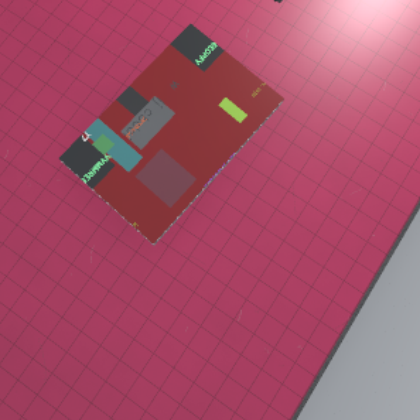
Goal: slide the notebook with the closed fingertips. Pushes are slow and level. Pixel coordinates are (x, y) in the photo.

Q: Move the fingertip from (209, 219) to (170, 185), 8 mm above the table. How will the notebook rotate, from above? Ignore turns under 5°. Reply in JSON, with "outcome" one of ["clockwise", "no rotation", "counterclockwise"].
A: {"outcome": "clockwise"}
